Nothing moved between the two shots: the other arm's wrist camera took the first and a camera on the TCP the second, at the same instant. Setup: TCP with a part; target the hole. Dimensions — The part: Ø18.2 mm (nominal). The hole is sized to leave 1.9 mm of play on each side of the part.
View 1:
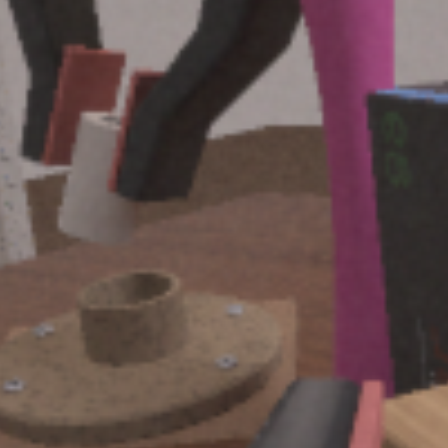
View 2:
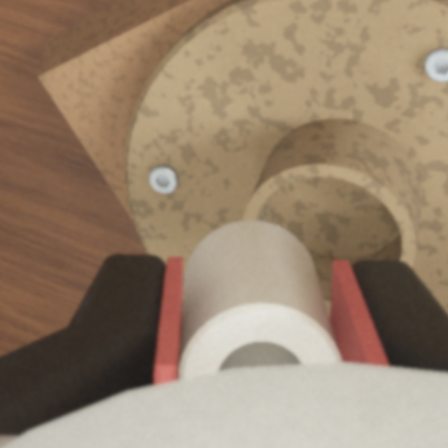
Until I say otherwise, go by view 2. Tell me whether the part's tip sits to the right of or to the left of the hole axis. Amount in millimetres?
8 mm left

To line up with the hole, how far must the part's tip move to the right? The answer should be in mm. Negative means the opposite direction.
8

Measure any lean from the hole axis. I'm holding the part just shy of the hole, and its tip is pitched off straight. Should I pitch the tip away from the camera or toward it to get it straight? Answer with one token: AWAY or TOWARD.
TOWARD

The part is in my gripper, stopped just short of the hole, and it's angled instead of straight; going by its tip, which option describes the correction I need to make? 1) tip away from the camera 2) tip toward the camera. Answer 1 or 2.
2

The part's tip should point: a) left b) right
b

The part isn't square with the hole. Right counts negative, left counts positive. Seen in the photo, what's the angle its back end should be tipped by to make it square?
11°
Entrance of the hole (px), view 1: [128, 289]
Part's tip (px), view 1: [95, 232]
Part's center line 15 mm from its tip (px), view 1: [107, 174]
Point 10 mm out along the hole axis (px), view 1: [122, 252]
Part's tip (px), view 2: [250, 283]
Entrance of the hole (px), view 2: [327, 240]
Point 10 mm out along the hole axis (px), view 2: [316, 280]
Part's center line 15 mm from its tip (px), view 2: [255, 329]
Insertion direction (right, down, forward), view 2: [0.26, -0.45, 0.86]
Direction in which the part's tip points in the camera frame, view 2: [0.01, -0.22, 0.98]
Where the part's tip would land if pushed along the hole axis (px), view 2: [271, 227]
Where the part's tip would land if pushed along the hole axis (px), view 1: [104, 285]

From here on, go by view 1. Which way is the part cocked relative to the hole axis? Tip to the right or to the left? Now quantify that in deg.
21 degrees left

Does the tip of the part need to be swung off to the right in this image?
Yes.
